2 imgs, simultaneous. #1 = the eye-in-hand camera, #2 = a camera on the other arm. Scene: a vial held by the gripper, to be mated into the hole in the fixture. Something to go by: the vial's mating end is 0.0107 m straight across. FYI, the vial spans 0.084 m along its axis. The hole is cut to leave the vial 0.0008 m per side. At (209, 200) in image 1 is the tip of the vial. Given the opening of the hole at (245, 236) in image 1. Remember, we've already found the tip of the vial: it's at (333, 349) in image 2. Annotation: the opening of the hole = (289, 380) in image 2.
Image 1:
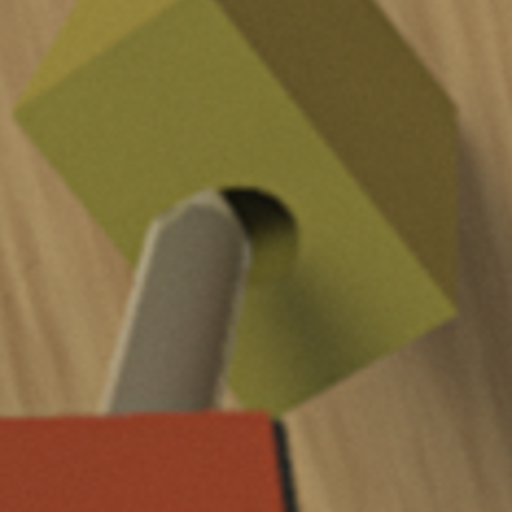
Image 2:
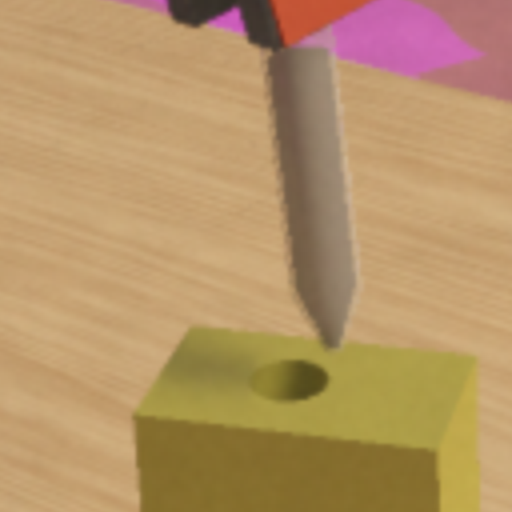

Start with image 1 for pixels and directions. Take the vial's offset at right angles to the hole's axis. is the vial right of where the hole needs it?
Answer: no
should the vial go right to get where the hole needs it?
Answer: yes
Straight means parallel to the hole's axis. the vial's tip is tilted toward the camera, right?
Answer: yes
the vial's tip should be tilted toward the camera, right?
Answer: no
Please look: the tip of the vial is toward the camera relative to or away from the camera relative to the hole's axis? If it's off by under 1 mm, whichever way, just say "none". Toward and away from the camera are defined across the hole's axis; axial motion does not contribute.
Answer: toward
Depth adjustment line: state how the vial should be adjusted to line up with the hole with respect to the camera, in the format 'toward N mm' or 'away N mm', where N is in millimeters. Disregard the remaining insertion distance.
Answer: away 7 mm
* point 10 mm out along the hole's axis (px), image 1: (235, 276)
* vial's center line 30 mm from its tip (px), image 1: (170, 368)
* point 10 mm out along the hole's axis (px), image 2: (286, 323)
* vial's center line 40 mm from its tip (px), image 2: (303, 97)
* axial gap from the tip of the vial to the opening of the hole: 8 mm
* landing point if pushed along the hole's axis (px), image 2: (335, 393)
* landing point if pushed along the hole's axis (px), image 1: (217, 172)
